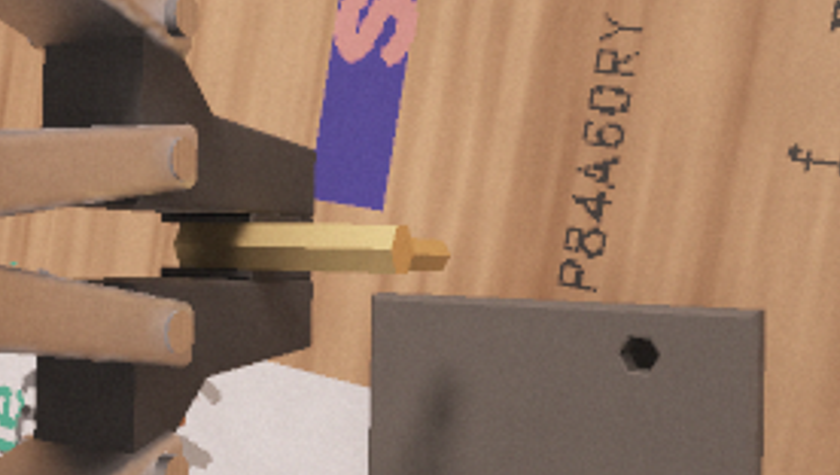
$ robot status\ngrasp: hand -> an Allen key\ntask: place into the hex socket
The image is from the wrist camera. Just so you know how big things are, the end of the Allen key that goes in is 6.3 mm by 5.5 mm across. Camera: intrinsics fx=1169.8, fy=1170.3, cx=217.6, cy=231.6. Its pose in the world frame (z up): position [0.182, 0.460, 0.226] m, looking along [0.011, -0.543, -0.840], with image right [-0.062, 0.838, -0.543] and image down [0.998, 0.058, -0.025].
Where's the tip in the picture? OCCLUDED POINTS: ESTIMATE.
(434, 255)

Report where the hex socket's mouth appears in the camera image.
(638, 355)

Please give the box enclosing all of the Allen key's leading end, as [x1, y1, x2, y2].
[419, 239, 450, 271]

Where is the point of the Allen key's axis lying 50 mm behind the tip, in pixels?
(301, 249)

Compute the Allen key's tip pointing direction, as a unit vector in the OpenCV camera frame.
[0.54, 0.03, 0.84]

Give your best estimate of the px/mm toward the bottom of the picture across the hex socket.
5.6

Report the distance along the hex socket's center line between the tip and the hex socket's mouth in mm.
Unclear from nearly end-on: about 13 to 36 mm. A look from the side would settle it.

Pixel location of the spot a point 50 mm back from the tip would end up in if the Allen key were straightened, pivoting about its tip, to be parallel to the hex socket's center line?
(298, 252)

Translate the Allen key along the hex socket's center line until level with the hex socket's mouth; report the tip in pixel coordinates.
(477, 256)

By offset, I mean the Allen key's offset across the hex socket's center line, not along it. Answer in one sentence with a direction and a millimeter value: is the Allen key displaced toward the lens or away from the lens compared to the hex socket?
It is displaced 27.7 mm away from the lens.

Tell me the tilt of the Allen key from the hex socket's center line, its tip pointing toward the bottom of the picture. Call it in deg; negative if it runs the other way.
0

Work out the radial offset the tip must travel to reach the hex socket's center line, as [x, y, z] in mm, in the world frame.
[15.6, 31.0, 0.0]

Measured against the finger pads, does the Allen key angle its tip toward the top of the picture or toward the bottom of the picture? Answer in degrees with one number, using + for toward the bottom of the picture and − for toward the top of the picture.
1

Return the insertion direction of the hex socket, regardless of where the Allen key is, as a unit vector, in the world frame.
[0.00, 0.00, -1.00]

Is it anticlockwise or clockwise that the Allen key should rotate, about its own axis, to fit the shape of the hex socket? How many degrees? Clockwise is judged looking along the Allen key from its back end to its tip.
0°

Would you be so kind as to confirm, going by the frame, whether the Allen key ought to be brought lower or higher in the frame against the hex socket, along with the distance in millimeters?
Lower, 20.9 mm

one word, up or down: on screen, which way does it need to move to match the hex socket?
down
